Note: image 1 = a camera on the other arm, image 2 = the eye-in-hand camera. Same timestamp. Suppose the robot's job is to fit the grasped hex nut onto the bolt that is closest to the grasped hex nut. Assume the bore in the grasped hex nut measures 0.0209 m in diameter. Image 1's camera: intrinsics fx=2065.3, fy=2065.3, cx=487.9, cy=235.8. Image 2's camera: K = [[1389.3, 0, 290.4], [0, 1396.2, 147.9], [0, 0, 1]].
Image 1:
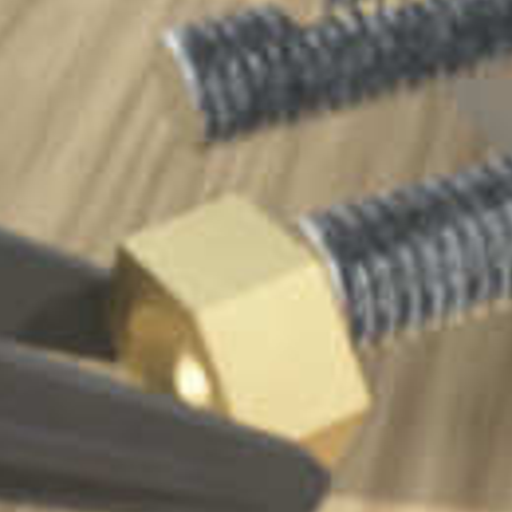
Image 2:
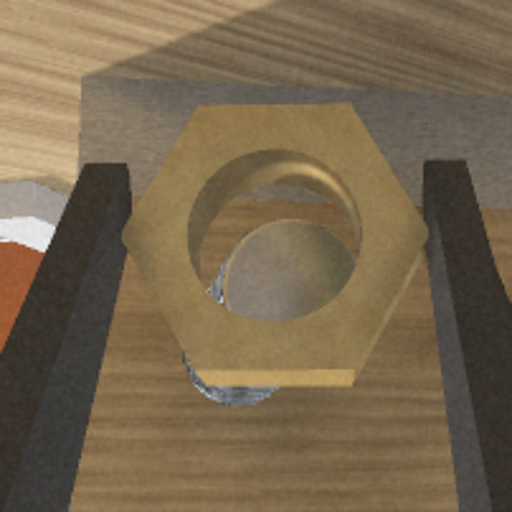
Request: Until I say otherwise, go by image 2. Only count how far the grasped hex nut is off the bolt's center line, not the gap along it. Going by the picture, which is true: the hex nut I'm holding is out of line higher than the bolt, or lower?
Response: higher
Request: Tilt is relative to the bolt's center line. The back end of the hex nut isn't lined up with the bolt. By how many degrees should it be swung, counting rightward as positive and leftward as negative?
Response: +11°
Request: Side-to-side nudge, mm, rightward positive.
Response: 2.7 mm
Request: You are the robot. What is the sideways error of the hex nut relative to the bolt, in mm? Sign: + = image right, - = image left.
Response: -2.7 mm
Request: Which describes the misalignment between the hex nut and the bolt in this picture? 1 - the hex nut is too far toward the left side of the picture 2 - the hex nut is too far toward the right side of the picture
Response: 1
